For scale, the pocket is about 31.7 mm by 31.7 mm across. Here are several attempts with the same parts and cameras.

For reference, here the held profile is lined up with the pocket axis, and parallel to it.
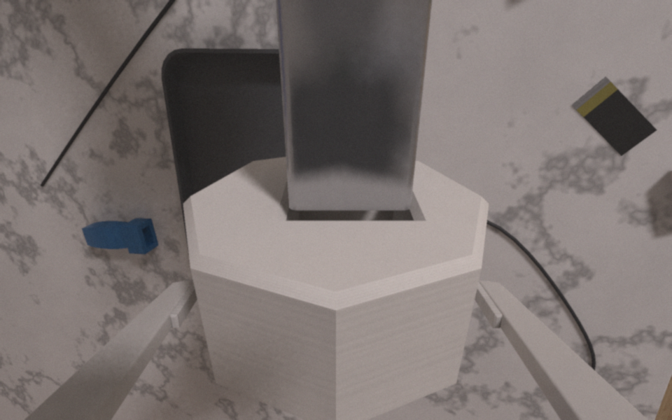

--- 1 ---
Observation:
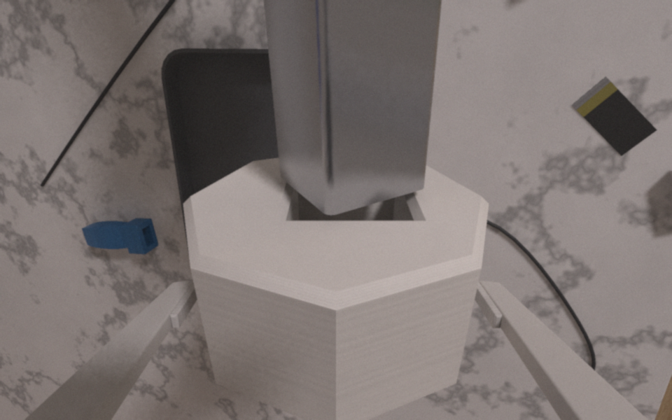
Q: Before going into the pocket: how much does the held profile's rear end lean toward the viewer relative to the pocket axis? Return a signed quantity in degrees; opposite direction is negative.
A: 0

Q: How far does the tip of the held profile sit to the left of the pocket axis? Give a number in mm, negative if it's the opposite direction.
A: -0.2

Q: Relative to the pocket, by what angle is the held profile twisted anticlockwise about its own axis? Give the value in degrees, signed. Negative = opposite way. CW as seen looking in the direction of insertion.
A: 30
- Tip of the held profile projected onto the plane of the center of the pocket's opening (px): x=349, y=189

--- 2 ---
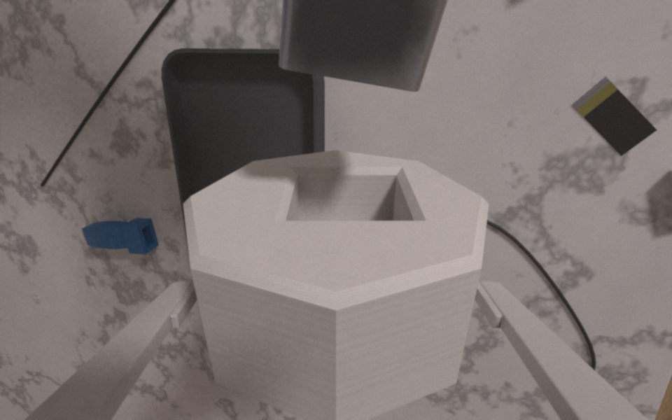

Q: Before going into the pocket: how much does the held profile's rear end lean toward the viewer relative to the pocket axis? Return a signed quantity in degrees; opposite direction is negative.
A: 12

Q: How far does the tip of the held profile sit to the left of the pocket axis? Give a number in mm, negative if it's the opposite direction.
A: 0.1

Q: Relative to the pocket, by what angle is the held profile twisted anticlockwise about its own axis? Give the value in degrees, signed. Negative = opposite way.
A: -1
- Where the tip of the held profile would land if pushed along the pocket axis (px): x=348, y=189

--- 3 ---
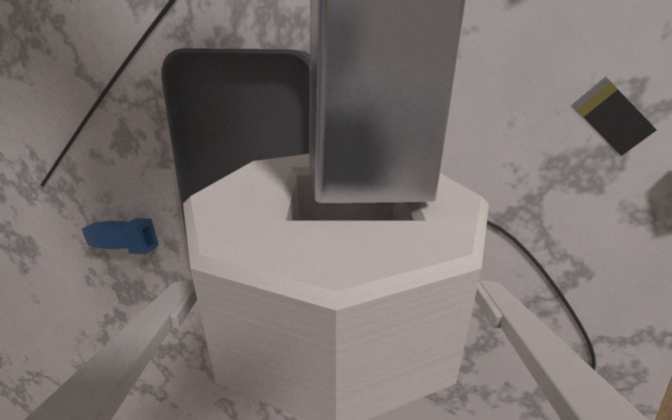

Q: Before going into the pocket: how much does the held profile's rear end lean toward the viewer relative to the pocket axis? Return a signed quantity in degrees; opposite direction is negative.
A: -5

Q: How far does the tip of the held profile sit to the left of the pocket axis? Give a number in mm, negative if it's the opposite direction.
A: -4.8

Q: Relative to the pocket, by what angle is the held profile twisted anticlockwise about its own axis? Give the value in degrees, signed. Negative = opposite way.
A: 7
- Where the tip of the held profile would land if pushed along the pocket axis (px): x=365, y=190

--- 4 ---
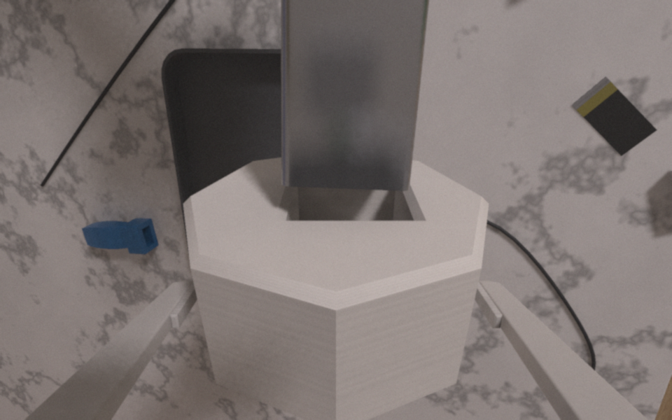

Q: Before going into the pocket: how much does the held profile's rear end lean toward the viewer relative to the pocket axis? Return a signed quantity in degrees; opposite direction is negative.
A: -9

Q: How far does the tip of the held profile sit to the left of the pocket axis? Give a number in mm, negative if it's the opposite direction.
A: 1.2

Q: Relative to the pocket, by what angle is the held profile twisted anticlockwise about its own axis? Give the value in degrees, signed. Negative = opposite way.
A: 0
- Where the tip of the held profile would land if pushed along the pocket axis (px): x=344, y=192

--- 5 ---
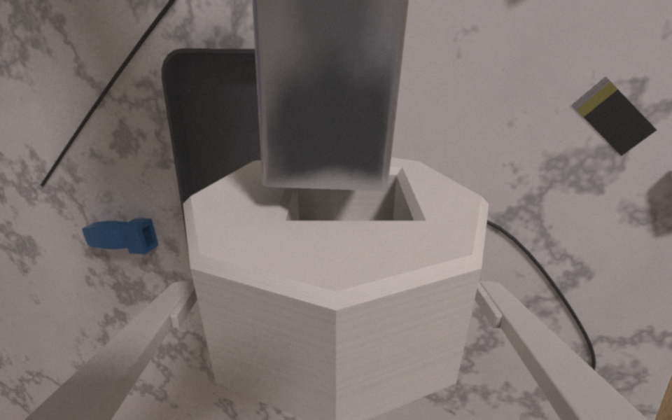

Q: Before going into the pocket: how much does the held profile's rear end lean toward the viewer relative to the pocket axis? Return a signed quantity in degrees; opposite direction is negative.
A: 0

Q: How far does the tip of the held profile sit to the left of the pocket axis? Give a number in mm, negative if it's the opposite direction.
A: 6.0

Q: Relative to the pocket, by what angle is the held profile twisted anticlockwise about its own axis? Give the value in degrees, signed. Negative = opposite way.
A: 0
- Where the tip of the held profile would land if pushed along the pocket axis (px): x=326, y=190
